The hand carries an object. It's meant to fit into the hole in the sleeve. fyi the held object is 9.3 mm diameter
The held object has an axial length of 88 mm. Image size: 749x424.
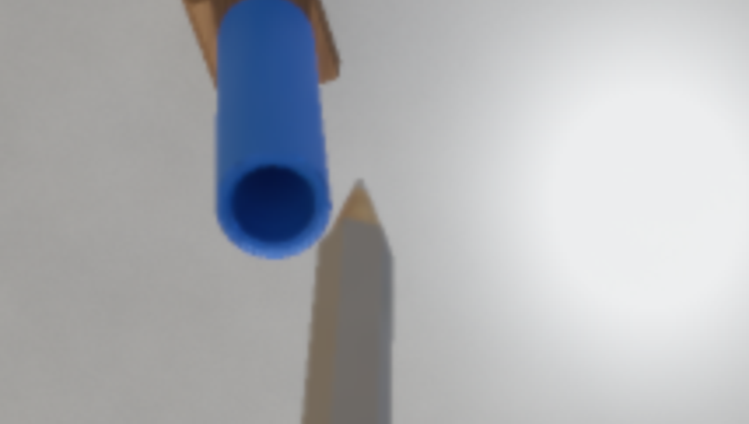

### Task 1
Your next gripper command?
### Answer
Swing the object's rear end 4.9° to the right, pivoting on its leading end. Shift the object 11.4 mm to the left and 3.2 mm away from the viewer. Then slide it straight in.
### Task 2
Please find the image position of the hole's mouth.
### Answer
[273, 207]
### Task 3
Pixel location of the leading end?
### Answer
[360, 181]
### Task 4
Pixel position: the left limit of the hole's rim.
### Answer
[231, 211]
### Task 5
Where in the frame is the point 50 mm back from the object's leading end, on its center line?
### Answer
[348, 391]
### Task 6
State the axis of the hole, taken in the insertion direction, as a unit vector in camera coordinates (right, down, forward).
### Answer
[-0.08, -0.61, 0.79]
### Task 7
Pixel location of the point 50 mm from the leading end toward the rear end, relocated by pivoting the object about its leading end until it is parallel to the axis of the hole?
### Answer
[389, 385]
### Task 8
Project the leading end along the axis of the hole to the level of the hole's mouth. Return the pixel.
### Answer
[359, 176]
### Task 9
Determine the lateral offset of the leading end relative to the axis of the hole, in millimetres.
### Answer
11.8 mm
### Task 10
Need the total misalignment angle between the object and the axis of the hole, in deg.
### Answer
4.9°
